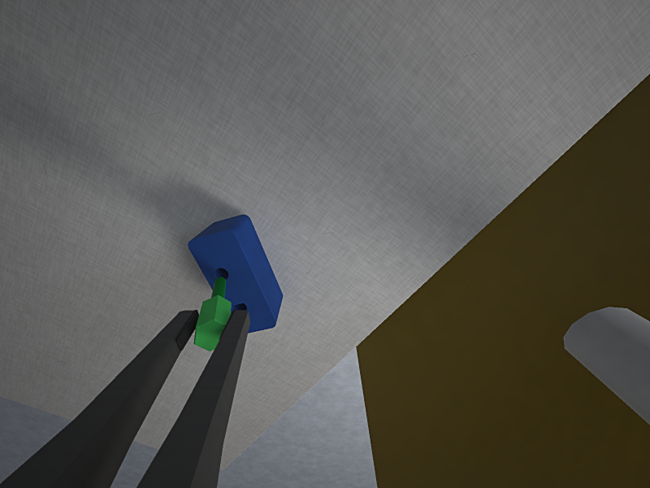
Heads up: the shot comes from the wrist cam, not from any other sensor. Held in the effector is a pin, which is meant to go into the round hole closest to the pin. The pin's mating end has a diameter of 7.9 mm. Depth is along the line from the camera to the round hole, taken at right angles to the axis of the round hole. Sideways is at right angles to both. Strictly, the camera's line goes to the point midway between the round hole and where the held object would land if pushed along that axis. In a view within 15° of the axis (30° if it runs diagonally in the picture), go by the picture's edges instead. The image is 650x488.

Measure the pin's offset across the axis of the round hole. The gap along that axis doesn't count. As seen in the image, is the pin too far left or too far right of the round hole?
Too far right

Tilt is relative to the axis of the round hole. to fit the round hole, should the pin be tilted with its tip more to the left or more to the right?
right

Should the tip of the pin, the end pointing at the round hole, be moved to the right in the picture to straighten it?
Yes

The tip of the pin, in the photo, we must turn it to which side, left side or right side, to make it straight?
right

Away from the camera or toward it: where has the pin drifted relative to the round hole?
Away from it

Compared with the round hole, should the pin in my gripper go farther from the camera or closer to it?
It should go closer to the camera.

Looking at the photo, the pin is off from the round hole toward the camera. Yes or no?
No

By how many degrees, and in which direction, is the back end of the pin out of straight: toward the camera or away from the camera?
21°, toward the camera

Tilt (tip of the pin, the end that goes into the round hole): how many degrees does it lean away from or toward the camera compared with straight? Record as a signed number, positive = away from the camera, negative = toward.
21°
